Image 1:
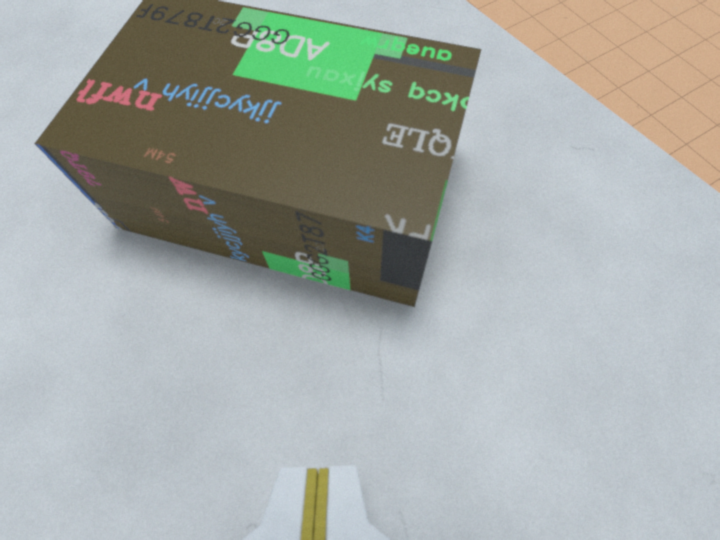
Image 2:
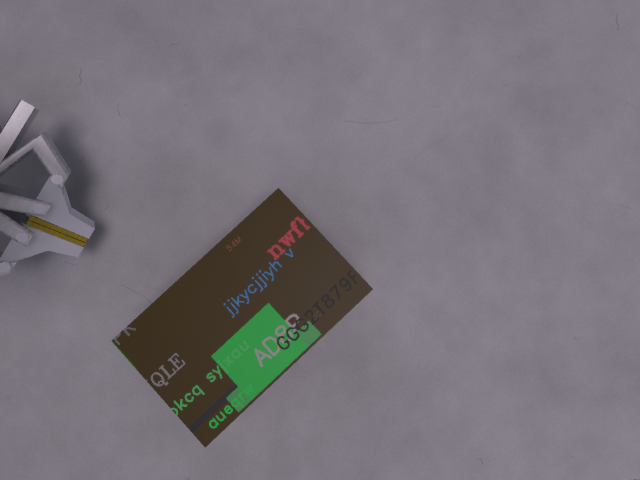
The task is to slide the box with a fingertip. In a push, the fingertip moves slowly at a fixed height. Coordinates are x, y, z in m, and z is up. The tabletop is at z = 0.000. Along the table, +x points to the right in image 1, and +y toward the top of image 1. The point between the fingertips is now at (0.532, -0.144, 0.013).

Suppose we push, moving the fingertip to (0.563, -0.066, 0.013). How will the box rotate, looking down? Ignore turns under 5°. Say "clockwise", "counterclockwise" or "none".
counterclockwise
